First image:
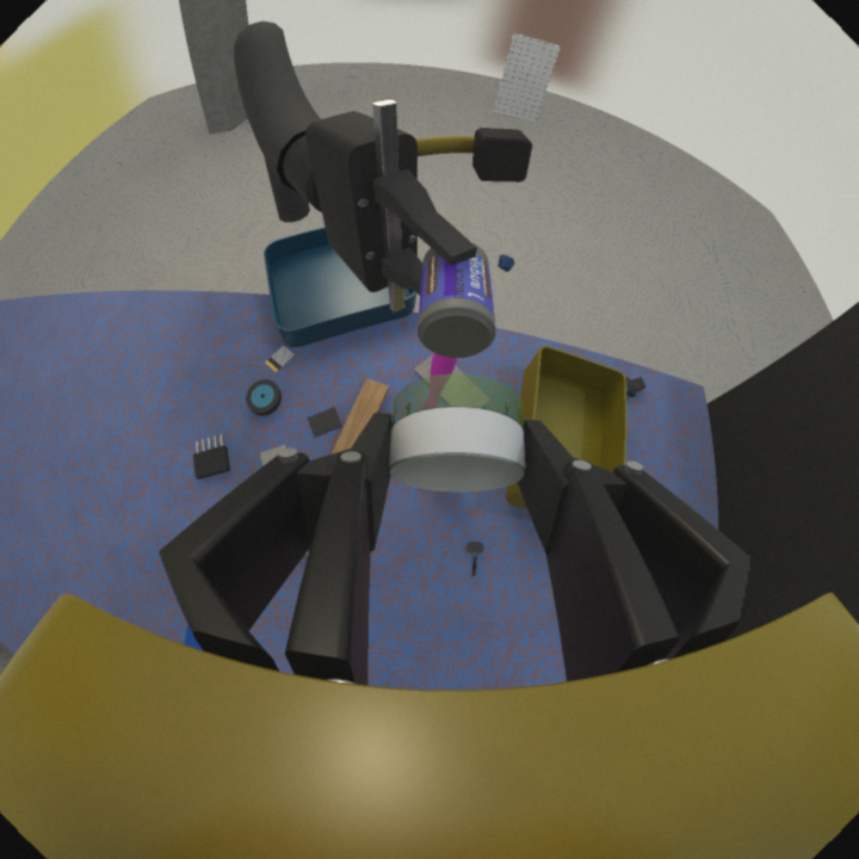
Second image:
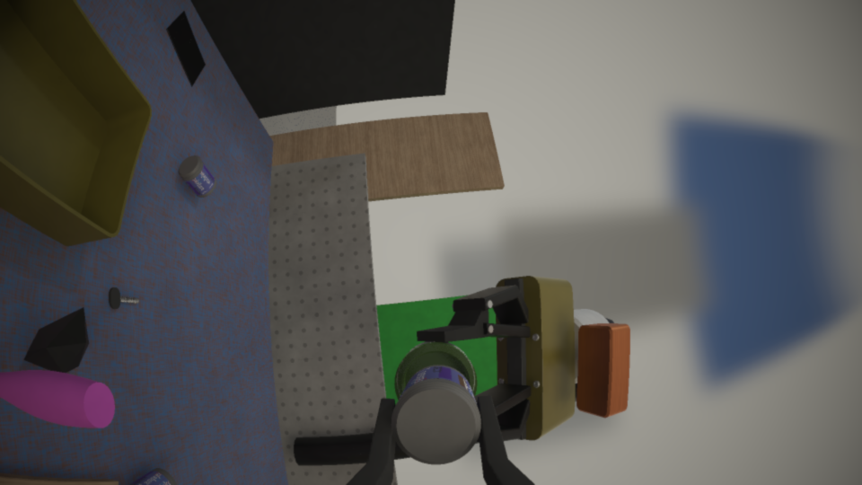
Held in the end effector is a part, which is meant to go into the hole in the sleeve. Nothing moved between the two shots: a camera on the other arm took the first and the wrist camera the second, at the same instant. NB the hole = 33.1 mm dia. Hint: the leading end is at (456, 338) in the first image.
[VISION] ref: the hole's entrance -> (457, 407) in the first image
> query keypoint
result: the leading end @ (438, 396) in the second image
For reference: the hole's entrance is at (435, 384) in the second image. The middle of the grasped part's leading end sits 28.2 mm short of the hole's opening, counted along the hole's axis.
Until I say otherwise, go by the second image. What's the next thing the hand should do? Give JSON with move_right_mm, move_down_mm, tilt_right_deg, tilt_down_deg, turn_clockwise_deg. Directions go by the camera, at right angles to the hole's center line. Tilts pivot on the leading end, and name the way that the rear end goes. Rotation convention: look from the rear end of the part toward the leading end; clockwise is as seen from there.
{"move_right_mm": -1.2, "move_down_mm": -0.4, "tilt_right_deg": 1, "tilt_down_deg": 0, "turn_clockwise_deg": 0}
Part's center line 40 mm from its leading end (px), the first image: (455, 269)
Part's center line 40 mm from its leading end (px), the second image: (436, 422)
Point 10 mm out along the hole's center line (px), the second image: (435, 387)
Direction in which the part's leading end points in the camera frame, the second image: [0.04, 0.17, 0.98]
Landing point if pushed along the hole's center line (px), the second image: (438, 384)
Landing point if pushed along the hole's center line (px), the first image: (456, 405)
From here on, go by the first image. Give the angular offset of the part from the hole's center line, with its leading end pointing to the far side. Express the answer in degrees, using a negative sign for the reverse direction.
-1
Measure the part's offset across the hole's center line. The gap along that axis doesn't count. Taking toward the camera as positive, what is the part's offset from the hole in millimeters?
1 mm
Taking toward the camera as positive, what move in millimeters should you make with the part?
-1 mm
